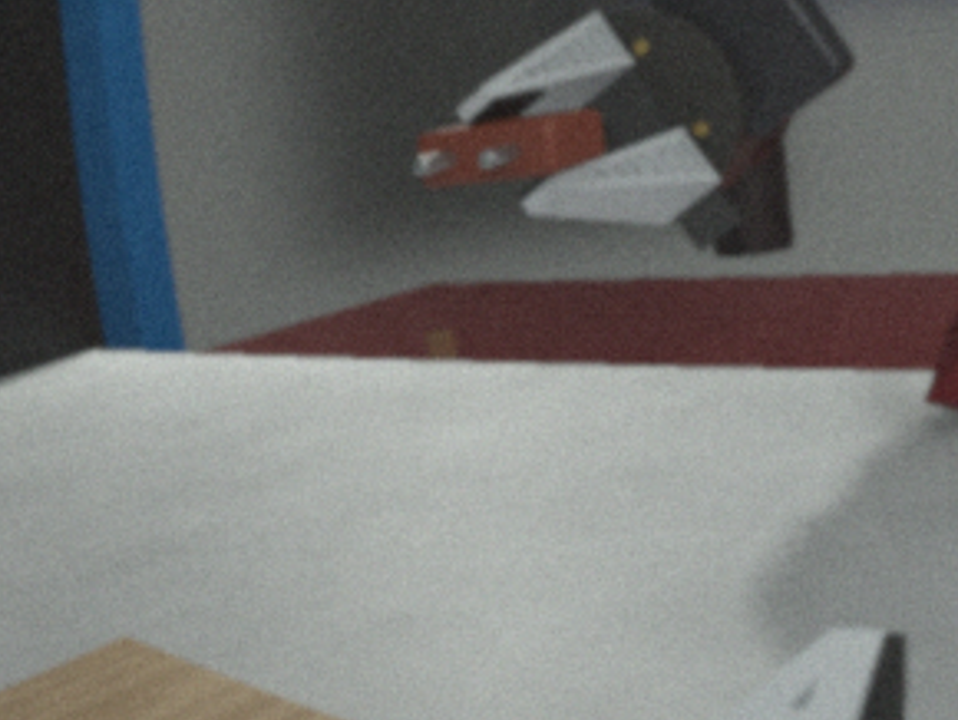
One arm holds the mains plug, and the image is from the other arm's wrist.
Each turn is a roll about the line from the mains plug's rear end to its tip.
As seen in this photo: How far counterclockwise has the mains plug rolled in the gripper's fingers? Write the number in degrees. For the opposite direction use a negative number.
-31

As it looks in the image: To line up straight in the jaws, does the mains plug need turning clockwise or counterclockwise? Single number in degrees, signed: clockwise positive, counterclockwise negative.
-31
